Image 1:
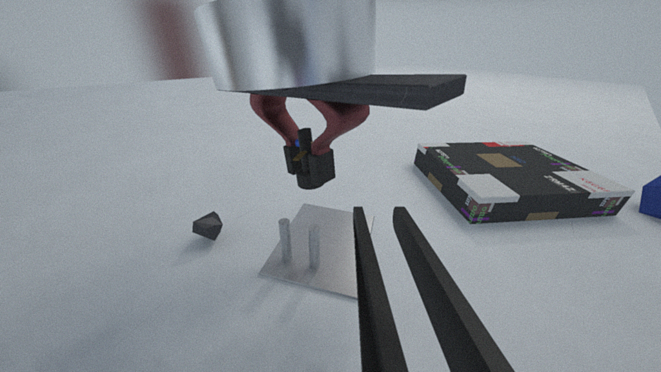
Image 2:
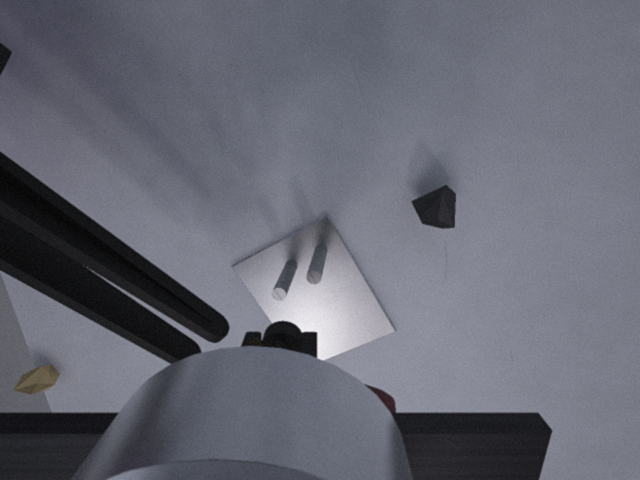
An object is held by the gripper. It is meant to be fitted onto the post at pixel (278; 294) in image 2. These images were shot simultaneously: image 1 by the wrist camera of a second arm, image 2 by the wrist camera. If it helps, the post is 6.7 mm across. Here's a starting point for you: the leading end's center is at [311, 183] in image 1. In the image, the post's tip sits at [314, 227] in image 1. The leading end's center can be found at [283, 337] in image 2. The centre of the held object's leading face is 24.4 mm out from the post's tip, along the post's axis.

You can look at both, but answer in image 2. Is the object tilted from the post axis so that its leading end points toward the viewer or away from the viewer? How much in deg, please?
5° away
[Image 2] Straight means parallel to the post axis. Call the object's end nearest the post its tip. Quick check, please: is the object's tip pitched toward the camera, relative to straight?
No
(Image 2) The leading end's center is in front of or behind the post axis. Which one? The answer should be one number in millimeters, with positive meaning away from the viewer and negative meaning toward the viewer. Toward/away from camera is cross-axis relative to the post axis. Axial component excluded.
1.8
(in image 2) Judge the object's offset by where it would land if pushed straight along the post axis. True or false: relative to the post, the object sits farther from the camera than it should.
True
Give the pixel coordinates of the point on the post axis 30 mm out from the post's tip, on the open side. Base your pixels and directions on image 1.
[313, 181]
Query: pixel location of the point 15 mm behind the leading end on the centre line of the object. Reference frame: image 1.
[308, 157]
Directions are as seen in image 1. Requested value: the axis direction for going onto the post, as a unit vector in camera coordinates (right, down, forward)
[-0.03, 0.86, 0.51]
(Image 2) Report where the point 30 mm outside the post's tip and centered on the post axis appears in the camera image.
[261, 335]
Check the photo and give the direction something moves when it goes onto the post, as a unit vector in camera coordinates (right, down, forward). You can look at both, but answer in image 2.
[0.10, -0.35, 0.93]
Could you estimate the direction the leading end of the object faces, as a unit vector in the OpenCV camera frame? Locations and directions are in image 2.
[0.00, -0.30, 0.95]
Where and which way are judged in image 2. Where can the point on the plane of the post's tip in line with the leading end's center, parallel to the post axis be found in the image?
[294, 303]
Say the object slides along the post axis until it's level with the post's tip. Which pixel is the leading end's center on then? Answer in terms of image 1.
[312, 218]
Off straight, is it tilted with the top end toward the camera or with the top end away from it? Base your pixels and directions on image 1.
Top away
